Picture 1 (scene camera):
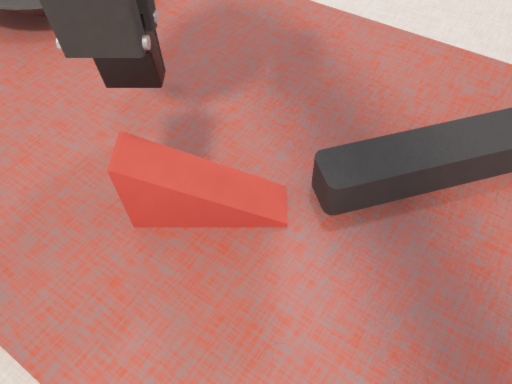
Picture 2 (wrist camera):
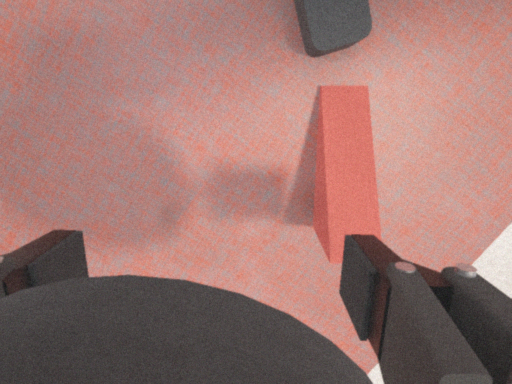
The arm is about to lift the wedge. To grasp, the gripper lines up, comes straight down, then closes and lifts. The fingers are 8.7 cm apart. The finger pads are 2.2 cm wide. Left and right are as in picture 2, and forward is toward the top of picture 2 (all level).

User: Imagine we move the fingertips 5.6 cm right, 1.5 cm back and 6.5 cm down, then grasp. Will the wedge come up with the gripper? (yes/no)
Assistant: yes
